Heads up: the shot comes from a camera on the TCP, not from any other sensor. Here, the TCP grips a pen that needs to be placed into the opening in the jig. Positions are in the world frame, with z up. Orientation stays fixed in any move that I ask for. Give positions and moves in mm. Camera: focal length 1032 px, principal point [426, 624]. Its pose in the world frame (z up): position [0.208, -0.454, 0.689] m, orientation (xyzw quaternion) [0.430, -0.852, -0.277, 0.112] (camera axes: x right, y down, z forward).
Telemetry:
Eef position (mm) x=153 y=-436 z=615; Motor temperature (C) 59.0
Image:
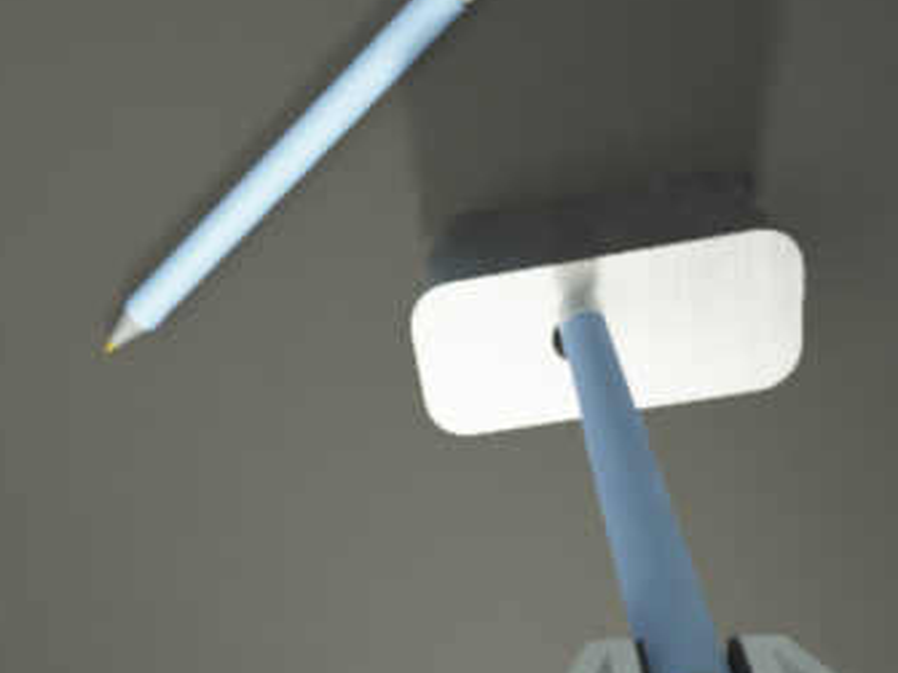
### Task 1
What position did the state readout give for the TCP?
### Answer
x=153 y=-436 z=615

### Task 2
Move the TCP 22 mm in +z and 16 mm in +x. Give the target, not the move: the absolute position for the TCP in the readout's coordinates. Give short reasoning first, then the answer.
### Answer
Now at x=153 y=-436 z=615
Move by x=16 y=0 z=22
x: 153 + 16 = 169
y: -436 + 0 = -436
z: 615 + 22 = 637
So: x=169 y=-436 z=637
